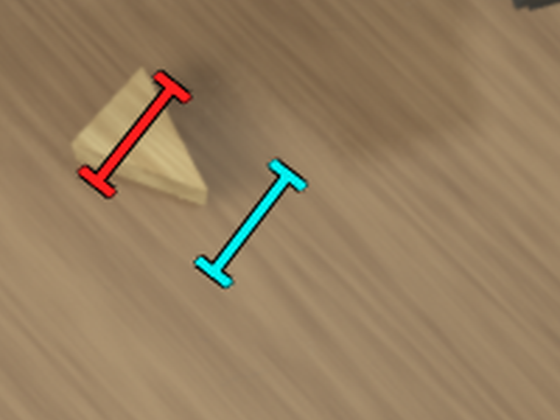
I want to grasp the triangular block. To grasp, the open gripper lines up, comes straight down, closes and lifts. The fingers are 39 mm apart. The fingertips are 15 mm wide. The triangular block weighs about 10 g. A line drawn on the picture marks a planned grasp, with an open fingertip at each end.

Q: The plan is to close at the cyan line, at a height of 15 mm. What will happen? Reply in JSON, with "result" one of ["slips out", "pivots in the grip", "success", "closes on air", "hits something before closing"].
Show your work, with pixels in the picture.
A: Open fingertips: (213, 272) and (287, 175)
Way in: clear.
Between the pads: nothing. They close 9 mm to the side of it.
Answer: {"result": "closes on air"}
